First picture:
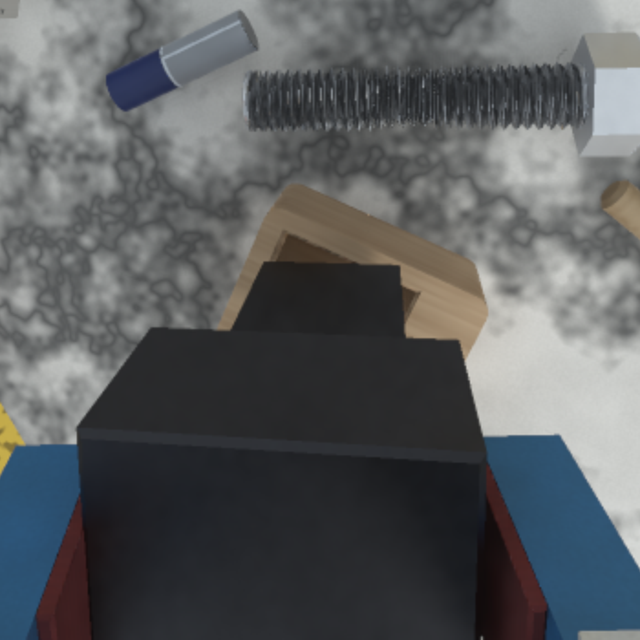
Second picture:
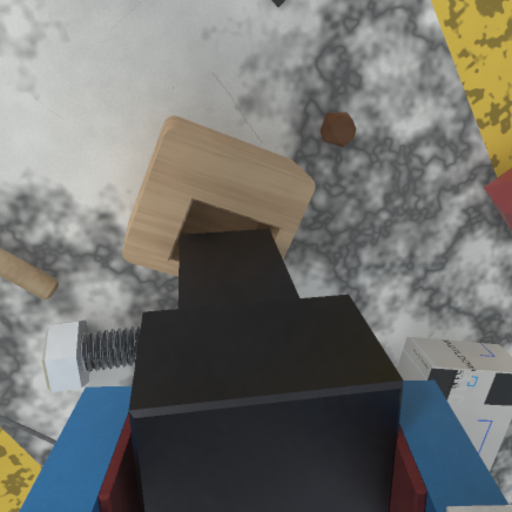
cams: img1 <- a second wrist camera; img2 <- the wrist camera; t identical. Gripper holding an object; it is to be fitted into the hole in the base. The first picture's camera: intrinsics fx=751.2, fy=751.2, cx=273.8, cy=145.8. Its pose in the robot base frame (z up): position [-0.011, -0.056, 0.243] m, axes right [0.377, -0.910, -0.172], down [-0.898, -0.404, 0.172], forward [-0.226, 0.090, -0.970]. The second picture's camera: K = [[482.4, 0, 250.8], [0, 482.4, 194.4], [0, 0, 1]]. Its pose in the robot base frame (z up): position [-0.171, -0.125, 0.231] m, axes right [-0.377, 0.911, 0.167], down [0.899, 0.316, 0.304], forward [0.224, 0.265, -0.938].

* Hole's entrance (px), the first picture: (330, 305)
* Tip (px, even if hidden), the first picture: (331, 305)
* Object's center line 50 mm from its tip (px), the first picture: (317, 388)
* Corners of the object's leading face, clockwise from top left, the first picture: (268, 263), (395, 267), (394, 346), (270, 341)
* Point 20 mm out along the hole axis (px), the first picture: (322, 333)
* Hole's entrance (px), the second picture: (225, 244)
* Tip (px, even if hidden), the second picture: (225, 257)
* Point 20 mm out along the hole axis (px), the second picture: (231, 264)
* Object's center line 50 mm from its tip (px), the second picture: (237, 322)
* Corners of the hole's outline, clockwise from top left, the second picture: (193, 200), (280, 229), (255, 285), (170, 259)
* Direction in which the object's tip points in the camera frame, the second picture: [-0.13, -0.31, 0.94]
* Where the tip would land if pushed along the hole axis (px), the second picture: (223, 251)
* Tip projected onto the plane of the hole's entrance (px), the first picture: (333, 296)
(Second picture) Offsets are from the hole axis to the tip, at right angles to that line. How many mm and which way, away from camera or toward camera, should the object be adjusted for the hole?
3 mm toward the camera.
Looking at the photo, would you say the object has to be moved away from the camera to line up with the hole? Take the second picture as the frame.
No
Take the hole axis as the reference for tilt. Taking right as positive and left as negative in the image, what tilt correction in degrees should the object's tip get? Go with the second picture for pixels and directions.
-2.1°
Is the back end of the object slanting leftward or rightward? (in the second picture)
It slants leftward.
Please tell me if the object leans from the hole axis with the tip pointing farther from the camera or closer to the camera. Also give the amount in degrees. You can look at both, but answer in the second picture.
Closer, 0.1 deg
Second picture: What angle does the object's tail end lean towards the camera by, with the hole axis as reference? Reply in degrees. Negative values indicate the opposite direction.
-0.1
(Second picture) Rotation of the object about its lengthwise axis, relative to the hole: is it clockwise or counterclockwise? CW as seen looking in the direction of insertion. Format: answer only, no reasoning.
Counterclockwise
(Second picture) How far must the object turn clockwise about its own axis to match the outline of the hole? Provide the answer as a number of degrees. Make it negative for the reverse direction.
23.5
